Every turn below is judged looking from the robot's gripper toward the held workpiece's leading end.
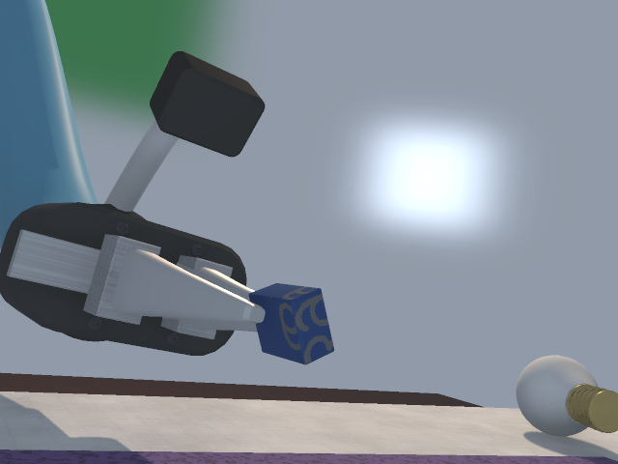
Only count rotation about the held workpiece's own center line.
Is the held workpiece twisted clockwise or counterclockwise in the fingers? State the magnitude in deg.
clockwise, 31 degrees
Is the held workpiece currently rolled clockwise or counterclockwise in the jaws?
clockwise
